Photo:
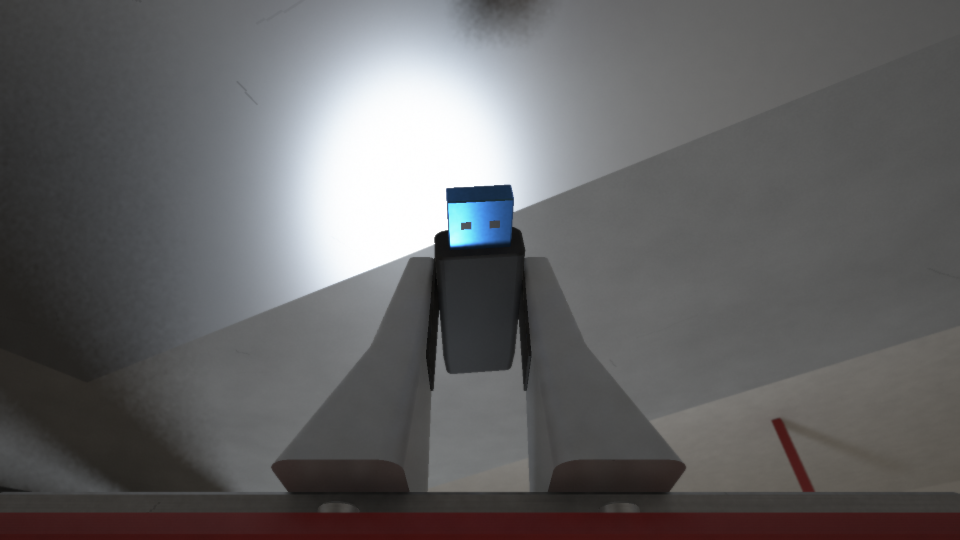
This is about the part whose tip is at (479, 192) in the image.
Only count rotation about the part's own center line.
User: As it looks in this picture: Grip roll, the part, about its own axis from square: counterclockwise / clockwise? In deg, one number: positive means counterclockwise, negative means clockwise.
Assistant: 5
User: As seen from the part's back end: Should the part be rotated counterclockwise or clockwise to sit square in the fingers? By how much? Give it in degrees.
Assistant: 5 degrees counterclockwise
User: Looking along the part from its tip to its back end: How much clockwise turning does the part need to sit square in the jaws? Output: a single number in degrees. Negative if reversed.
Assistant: 5
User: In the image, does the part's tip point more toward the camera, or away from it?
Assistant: Toward
